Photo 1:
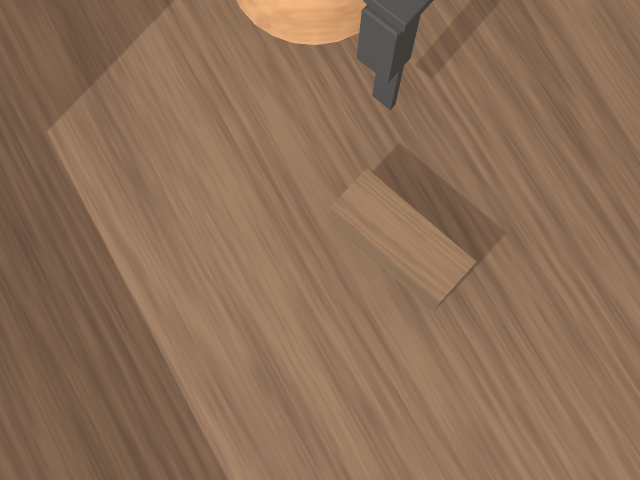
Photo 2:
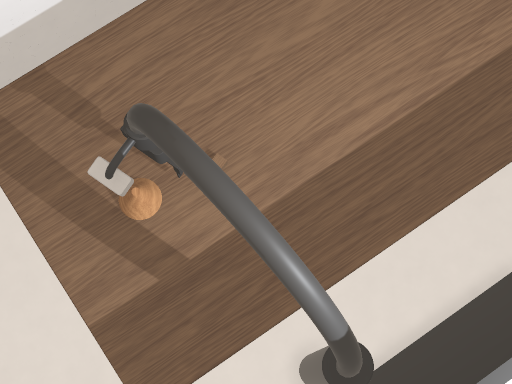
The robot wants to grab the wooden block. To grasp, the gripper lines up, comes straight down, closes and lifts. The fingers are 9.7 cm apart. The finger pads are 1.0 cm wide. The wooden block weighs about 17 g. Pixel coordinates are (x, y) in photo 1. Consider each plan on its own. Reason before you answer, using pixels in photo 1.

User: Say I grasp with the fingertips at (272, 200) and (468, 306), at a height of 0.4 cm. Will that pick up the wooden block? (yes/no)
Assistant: Way in: clear.
The fingers overlap it by 1.6 cm from their tips.
They meet a corner or a slope.
That's too steep for friction to hold.
Answer: no

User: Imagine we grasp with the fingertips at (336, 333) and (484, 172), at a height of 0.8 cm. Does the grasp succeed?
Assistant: Way in: clear.
The fingers overlap it by 1.2 cm from their tips.
Width at the pads: 2.3 cm
Once gripped, the pads press on it head-on.
Weight: about 17 g
Center of mass: (400, 240), 0.7 cm horizontally from the middle of where it's gripped
The pads can hold that.
Answer: Yes

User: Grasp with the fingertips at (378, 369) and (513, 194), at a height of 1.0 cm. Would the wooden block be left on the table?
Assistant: Way in: clear.
The fingers overlap it by 1.0 cm from their tips.
Width at the pads: 2.3 cm
Once gripped, the pads press on it head-on.
Weight: about 17 g
Center of mass: (400, 240), 2.7 cm horizontally from the middle of where it's gripped
The pads can hold that.
Answer: No
